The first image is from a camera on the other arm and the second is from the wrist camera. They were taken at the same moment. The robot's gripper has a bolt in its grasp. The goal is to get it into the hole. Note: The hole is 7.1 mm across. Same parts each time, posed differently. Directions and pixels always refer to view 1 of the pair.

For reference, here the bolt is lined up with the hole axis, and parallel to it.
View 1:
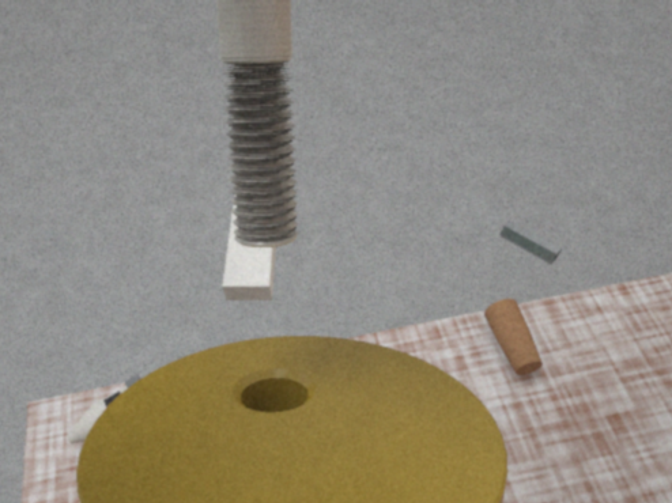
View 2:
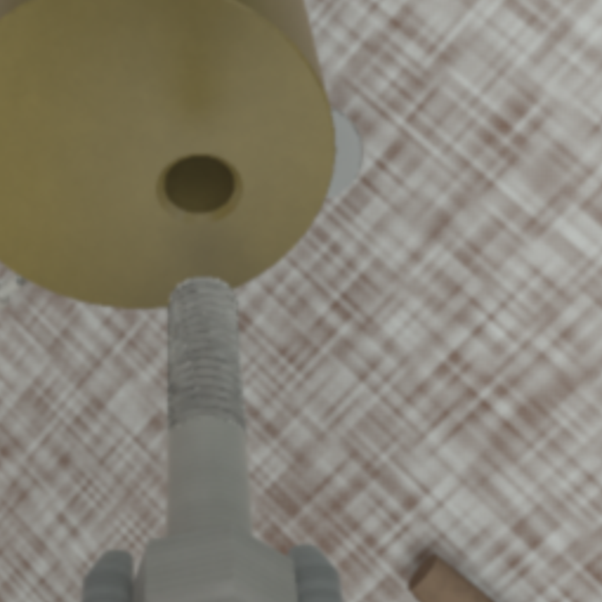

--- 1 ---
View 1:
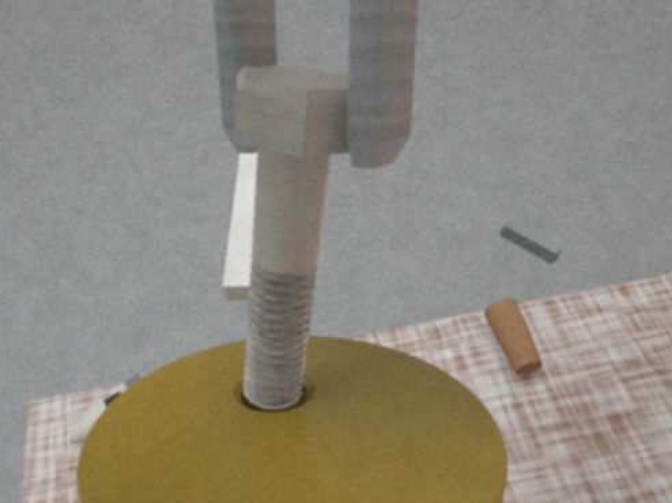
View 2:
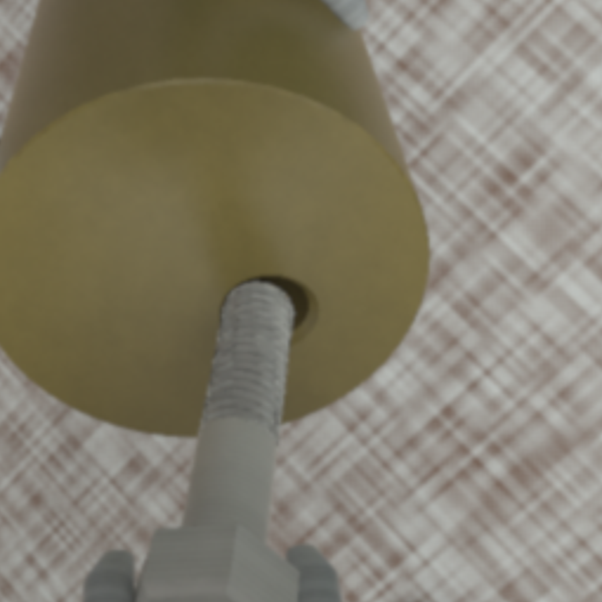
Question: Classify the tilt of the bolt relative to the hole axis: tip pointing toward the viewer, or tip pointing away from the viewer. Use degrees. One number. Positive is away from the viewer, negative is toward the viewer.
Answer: 8
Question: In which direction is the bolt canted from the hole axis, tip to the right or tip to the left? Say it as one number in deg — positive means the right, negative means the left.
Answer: -6
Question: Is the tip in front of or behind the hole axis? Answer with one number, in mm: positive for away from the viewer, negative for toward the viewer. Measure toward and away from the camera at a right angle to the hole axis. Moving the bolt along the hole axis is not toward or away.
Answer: -1.5
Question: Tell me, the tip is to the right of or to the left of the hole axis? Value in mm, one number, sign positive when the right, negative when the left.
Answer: -0.2
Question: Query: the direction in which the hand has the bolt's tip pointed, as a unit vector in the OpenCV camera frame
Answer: [-0.09, 0.84, 0.54]

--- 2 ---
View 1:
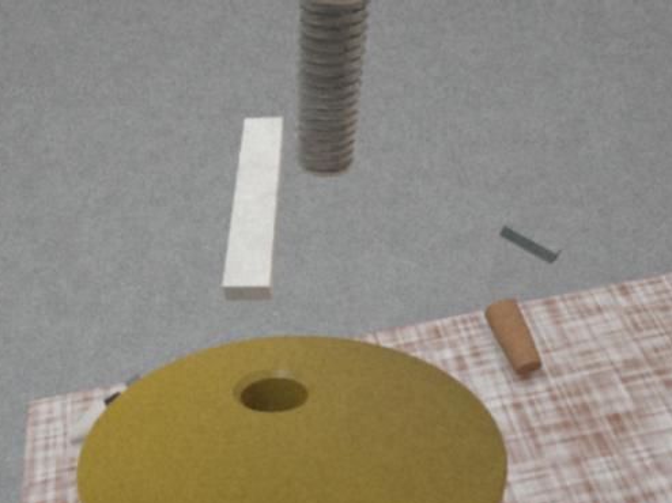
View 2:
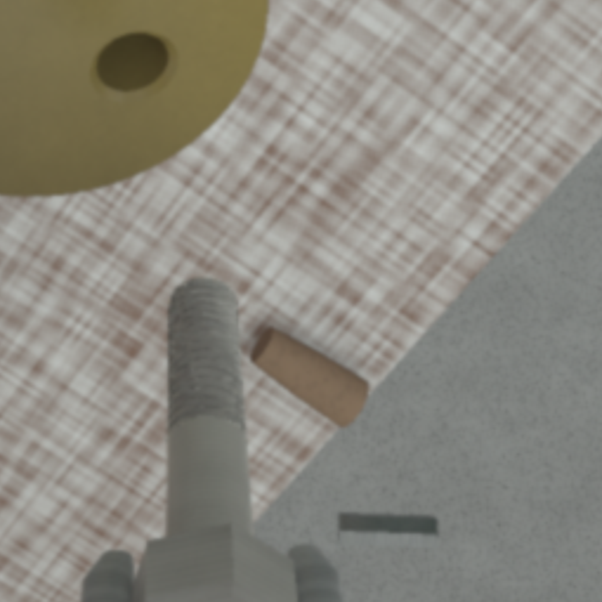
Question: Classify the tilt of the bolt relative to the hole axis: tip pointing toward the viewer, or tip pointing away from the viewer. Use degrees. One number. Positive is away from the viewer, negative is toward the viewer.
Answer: 19
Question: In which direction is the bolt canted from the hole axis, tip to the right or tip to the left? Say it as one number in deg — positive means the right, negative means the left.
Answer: -3
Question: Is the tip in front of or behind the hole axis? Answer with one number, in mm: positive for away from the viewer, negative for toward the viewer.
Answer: 6.4
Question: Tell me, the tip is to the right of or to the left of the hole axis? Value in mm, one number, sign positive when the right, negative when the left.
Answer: 5.6
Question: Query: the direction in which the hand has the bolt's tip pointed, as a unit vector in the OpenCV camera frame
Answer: [-0.03, 0.72, 0.70]

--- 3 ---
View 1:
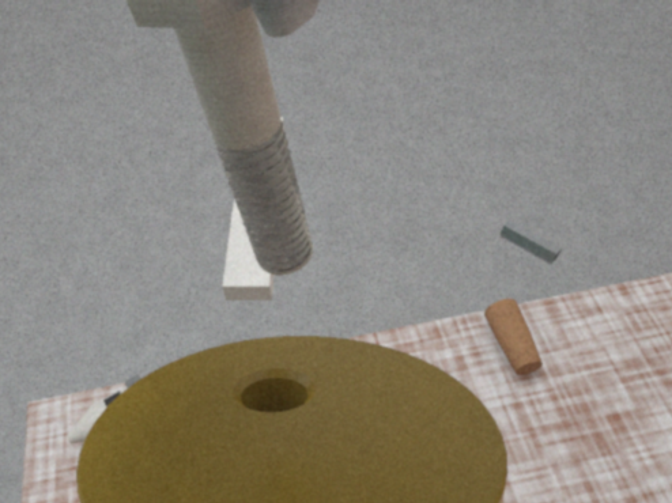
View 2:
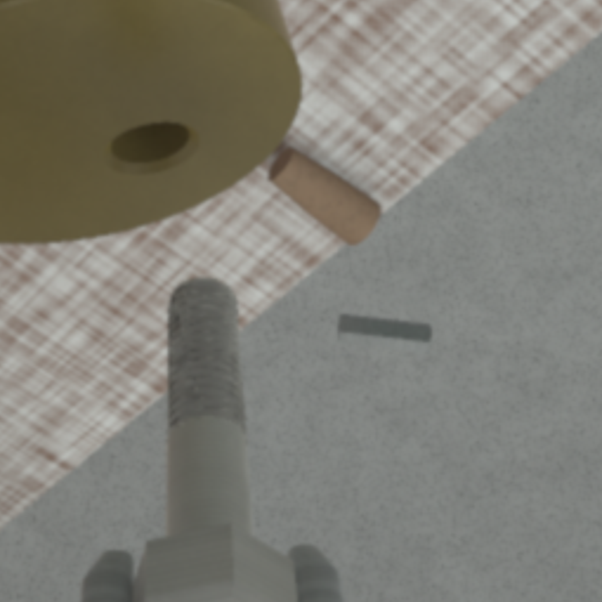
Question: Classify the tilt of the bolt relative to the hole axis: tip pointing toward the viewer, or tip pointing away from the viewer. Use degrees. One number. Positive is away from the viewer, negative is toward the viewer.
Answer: 26
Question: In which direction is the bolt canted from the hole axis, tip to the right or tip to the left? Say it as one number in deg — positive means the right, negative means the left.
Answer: 11
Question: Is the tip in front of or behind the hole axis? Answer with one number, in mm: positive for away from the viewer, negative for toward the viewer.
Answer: 4.4
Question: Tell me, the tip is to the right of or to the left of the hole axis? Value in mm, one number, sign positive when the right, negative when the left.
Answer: 1.8
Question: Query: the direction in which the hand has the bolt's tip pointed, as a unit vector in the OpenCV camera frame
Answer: [0.20, 0.60, 0.78]

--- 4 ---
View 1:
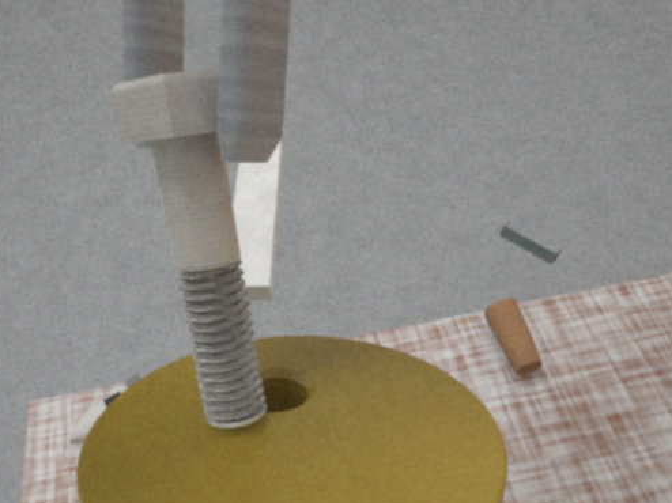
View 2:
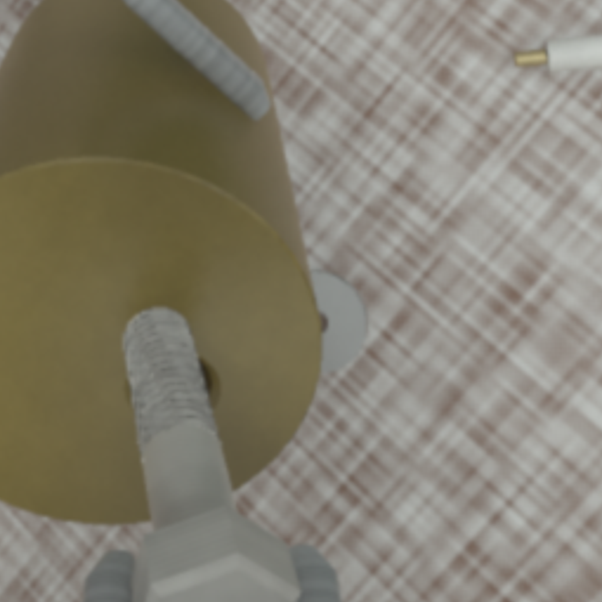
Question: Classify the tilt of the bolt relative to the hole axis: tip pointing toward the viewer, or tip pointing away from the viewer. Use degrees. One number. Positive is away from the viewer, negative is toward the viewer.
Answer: -7
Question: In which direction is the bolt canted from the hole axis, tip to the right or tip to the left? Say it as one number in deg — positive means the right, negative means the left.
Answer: 5
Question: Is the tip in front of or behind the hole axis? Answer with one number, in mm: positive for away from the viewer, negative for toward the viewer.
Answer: -4.9
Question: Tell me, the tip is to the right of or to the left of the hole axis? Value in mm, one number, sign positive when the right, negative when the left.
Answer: -3.9
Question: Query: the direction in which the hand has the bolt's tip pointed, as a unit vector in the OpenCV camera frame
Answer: [0.13, 0.94, 0.33]

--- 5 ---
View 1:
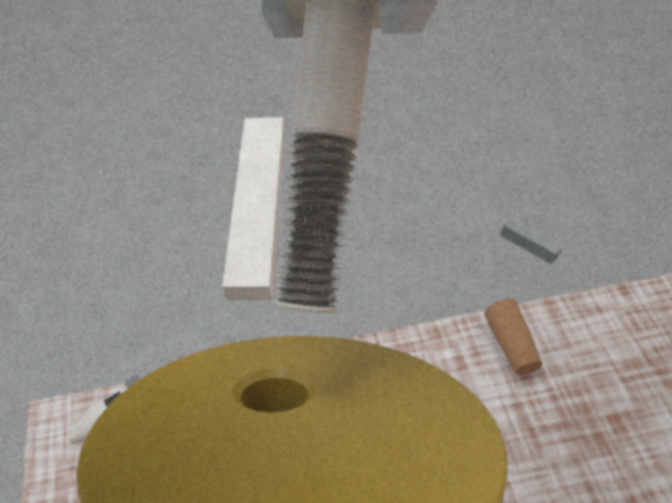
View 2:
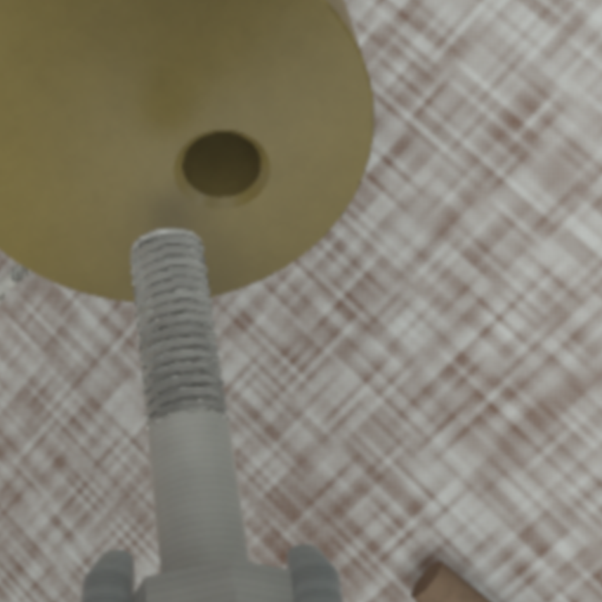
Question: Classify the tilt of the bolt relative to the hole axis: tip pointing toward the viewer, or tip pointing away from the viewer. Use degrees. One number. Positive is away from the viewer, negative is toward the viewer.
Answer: -17
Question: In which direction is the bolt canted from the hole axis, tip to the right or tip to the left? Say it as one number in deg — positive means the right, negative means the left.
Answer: -9
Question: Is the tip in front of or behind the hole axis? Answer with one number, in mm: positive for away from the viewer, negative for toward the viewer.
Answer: -3.5
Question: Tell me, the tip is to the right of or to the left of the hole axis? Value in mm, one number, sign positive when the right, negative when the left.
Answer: 3.4
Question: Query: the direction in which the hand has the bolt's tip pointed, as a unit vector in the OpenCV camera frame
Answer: [-0.11, 0.98, 0.15]
